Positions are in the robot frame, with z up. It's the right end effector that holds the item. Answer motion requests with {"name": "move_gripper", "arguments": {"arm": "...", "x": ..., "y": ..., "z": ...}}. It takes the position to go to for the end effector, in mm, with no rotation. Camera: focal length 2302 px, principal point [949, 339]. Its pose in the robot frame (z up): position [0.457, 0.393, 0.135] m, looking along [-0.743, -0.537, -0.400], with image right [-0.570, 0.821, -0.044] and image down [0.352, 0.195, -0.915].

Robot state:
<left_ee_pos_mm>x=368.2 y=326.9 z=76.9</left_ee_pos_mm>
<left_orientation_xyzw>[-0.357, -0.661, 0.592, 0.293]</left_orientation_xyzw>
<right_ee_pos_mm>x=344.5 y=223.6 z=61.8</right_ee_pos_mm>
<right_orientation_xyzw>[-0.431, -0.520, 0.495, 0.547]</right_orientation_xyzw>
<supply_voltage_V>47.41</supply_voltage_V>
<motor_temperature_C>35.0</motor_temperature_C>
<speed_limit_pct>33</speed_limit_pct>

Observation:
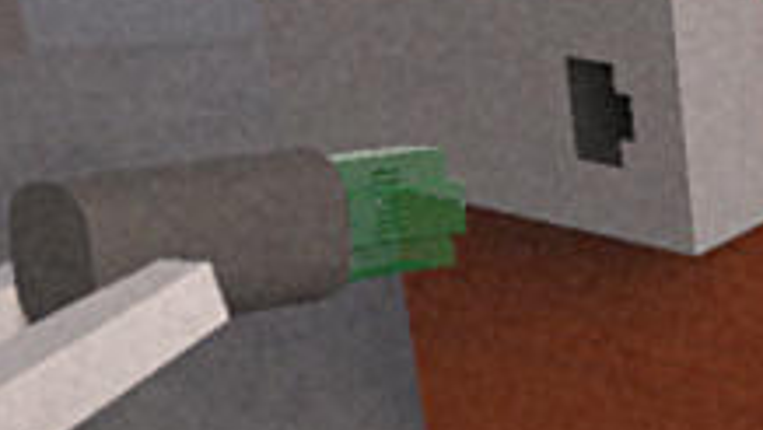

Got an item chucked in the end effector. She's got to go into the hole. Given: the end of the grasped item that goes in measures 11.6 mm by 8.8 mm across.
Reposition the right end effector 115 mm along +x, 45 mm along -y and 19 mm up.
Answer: {"name": "move_gripper", "arguments": {"arm": "right", "x": 459.5, "y": 178.6, "z": 80.8}}
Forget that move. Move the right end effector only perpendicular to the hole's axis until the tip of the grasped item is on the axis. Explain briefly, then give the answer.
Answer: Now at x=344.5 y=223.6 z=61.8
Move by x=0.0 y=-5.2 z=0.2
x: 344.5 + 0.0 = 344.5
y: 223.6 - 5.2 = 218.4
z: 61.8 + 0.2 = 62.0
=> {"name": "move_gripper", "arguments": {"arm": "right", "x": 344.5, "y": 218.4, "z": 62.0}}
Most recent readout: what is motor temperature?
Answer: 35.0 C
